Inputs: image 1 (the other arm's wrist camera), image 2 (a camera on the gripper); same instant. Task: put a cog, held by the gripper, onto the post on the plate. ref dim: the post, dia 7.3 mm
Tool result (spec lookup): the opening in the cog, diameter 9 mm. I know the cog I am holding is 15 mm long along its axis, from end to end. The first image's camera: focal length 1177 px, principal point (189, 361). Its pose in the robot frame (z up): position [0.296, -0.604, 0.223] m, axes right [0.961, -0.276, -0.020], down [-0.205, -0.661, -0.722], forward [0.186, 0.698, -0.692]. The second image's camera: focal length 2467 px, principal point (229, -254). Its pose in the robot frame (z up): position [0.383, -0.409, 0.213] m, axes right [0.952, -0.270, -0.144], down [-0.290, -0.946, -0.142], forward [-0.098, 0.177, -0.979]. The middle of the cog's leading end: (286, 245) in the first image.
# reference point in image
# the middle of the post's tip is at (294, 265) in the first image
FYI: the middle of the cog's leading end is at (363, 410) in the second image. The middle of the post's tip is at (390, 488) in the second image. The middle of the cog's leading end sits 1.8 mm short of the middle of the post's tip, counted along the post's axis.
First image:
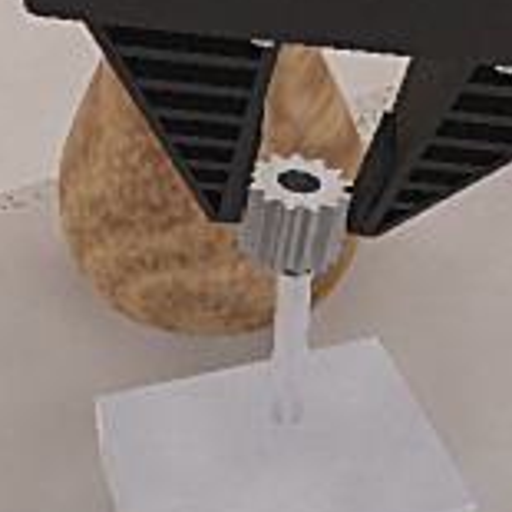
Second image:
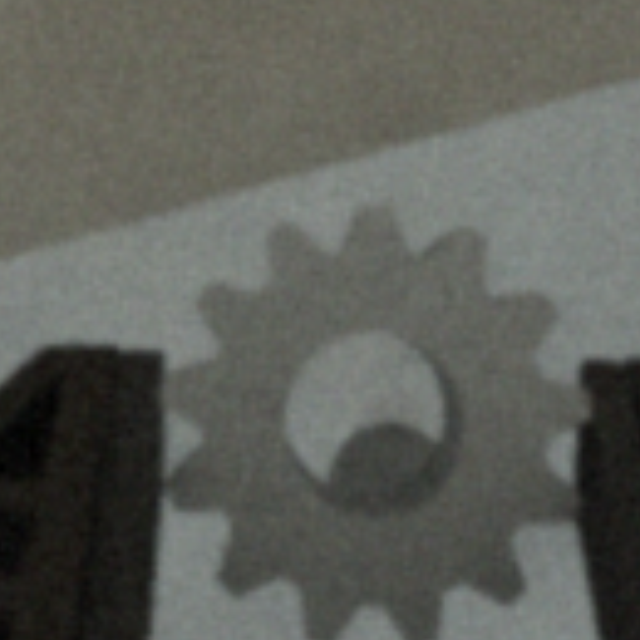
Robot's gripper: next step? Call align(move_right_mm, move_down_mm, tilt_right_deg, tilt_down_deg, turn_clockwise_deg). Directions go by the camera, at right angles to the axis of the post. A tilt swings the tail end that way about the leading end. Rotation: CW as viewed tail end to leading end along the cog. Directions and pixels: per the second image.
align(1.4, 4.5, -7, 4, 0)
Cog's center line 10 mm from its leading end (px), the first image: (294, 204)
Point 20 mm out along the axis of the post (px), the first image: (298, 185)
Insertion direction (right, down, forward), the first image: [0.02, 0.72, 0.69]
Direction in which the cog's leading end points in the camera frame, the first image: [-0.11, 0.77, 0.63]
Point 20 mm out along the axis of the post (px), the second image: (358, 550)
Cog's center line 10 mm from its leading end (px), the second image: (370, 419)
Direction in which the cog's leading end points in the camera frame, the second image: [0.02, 0.22, 0.98]
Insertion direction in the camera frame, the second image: [0.14, 0.14, 0.98]
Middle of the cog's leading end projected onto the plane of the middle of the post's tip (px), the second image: (366, 406)
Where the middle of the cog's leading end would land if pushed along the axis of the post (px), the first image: (286, 252)
